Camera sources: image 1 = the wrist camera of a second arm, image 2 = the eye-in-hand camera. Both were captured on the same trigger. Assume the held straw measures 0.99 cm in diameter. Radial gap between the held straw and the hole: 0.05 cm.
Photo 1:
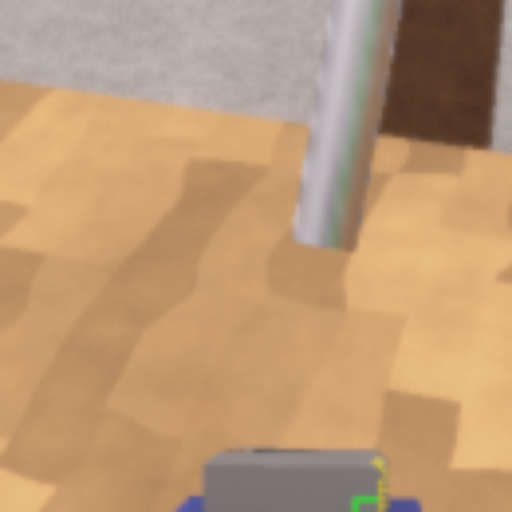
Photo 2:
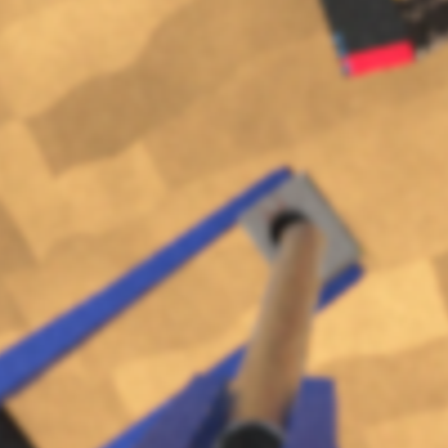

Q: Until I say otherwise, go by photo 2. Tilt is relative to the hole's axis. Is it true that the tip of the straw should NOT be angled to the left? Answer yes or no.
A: no
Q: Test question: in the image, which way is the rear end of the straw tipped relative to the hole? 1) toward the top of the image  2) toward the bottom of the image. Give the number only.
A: 2
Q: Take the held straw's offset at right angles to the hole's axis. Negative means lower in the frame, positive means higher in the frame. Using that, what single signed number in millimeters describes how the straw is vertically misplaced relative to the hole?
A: -4.6 mm
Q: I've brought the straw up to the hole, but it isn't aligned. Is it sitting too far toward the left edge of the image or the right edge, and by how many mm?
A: The right edge, 3.3 mm
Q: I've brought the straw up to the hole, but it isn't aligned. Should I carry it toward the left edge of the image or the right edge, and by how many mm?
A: The left edge, 3.3 mm
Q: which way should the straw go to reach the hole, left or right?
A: left
